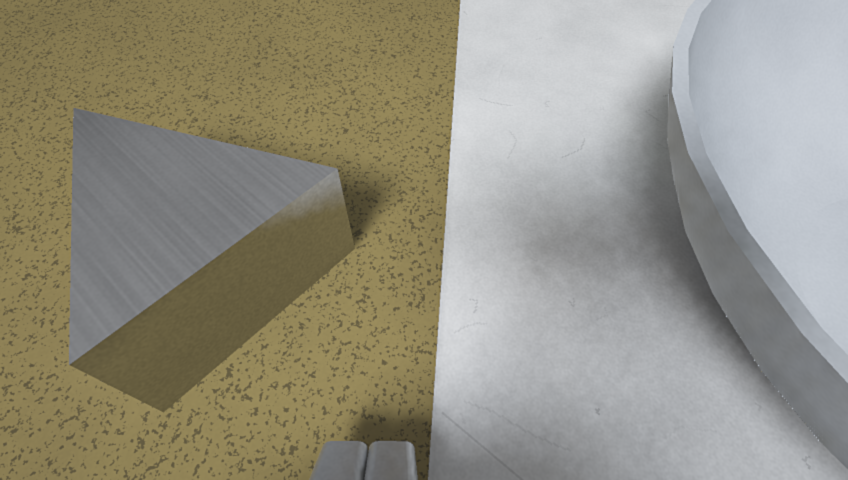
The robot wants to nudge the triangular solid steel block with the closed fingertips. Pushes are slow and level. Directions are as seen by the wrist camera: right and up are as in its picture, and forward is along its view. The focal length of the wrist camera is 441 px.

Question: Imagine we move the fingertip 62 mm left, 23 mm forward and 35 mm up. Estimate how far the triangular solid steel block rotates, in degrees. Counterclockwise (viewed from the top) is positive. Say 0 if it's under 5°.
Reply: -54

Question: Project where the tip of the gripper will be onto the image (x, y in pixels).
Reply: [133, 272]

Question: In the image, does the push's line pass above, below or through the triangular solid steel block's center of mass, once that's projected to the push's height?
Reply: Below it

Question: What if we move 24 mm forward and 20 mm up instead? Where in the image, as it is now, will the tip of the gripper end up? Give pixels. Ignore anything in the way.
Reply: [380, 333]

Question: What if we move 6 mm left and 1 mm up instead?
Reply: [337, 456]
